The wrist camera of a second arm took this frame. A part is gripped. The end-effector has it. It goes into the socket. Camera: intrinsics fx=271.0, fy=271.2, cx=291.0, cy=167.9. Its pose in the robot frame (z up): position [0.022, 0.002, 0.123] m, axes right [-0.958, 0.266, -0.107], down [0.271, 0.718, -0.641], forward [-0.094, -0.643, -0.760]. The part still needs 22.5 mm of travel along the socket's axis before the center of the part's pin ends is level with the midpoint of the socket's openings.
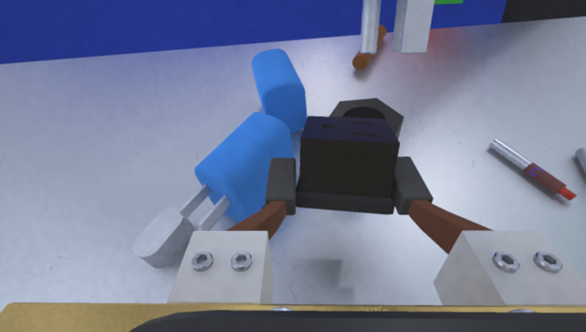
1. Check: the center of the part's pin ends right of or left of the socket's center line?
right
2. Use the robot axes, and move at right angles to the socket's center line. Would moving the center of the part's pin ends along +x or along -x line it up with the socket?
+x
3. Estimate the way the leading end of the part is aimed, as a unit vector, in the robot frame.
[0.17, 0.39, -0.91]
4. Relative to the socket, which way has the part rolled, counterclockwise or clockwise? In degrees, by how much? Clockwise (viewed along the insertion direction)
1 degree clockwise
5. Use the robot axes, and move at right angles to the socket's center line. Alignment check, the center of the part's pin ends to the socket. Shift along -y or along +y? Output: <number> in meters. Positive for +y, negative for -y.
-0.0030
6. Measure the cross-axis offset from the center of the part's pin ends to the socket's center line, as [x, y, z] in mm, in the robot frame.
[9.4, -3.0, 1.0]
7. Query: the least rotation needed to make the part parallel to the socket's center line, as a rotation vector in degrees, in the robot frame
[-1, -2, -1]
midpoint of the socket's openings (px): (347, 127)
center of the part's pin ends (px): (388, 53)
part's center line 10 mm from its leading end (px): (392, 13)
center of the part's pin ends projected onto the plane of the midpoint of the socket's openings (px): (377, 127)
